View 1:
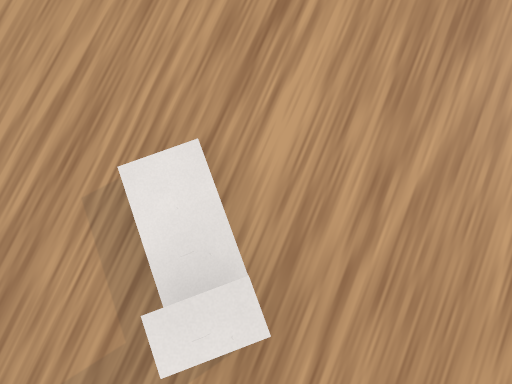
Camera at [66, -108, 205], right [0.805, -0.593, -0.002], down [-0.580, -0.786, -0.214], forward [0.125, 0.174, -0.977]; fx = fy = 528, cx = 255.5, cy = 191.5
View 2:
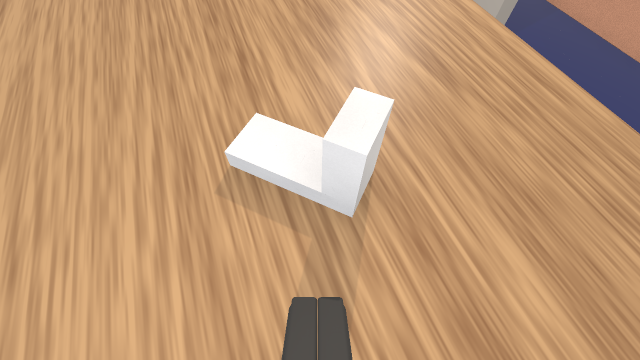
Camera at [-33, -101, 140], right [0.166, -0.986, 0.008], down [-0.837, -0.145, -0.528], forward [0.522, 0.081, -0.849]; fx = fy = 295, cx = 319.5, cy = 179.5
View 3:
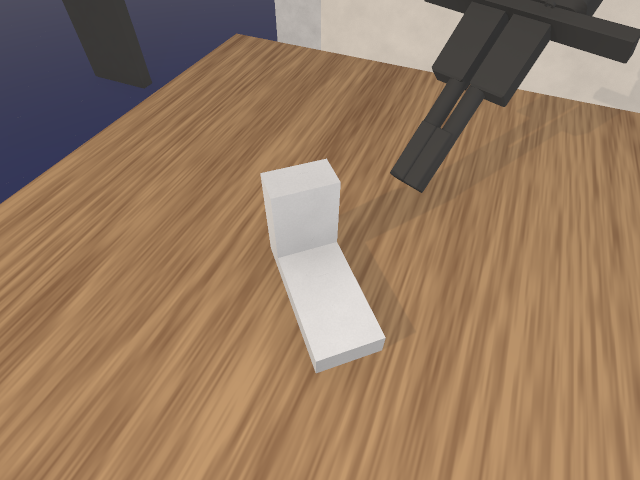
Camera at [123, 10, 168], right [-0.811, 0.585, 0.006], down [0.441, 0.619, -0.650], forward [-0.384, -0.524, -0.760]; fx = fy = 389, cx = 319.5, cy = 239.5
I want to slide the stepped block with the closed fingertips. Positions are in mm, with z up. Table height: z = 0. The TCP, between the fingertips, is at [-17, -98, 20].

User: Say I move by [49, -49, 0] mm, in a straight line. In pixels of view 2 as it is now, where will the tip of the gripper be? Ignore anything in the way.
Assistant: [444, 215]

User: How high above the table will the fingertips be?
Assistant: 20 mm

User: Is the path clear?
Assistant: Yes
